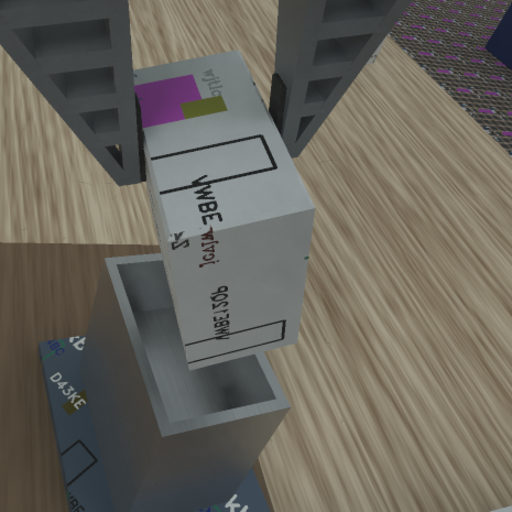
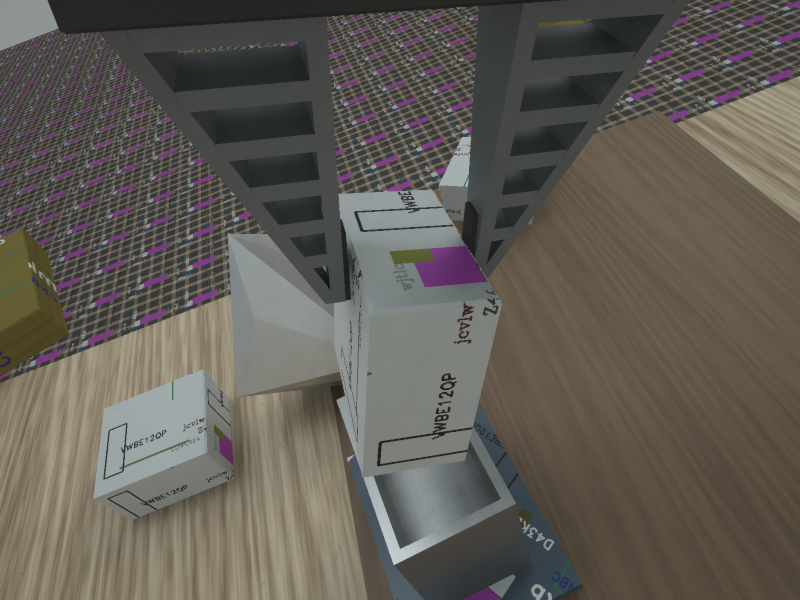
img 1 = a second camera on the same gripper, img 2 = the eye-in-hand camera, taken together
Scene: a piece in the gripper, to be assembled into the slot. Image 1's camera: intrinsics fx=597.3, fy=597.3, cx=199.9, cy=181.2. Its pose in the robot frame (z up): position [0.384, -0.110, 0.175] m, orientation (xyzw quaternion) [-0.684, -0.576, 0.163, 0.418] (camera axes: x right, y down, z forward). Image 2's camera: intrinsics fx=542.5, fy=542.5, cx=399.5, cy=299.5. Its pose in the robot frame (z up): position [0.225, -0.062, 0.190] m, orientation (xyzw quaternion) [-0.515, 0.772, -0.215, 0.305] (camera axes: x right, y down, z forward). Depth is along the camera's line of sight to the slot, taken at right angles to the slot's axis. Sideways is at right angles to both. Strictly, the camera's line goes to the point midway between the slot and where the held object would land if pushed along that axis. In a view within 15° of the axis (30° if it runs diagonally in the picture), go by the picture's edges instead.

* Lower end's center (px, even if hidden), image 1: (218, 275)
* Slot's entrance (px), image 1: (191, 327)
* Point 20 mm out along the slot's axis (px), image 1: (212, 275)
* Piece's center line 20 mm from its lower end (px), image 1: (214, 222)
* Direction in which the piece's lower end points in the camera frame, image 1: [0.06, 0.66, 0.75]
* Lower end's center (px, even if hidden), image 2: (392, 398)
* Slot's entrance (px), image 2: (416, 446)
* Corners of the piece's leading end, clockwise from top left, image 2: (337, 348), (414, 339), (460, 460), (364, 476)
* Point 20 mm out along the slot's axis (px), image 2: (397, 409)
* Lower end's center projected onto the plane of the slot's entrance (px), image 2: (413, 440)
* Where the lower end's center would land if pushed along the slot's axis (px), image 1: (193, 333)
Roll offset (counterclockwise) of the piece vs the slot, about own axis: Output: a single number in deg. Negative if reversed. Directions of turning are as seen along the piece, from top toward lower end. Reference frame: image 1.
-6
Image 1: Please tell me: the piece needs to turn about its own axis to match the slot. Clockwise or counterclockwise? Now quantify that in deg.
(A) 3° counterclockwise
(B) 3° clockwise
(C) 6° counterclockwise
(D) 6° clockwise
C
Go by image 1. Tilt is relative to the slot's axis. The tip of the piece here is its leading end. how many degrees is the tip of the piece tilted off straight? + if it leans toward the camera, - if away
-16°
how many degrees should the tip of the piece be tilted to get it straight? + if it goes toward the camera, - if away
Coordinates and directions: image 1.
+16°
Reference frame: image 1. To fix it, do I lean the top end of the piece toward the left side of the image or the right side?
Right side
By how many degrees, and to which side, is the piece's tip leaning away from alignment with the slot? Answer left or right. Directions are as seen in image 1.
14 degrees, right
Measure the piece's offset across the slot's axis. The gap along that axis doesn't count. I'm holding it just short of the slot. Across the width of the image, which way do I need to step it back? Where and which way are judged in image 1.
To the left.
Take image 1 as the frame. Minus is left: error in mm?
1.2 mm
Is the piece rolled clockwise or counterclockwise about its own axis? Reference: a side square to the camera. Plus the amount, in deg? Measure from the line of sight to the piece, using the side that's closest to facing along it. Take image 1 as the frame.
11° counterclockwise
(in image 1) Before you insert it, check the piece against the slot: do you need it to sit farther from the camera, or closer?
Farther
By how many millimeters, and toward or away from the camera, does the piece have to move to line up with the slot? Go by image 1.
1.6 mm away from the camera.
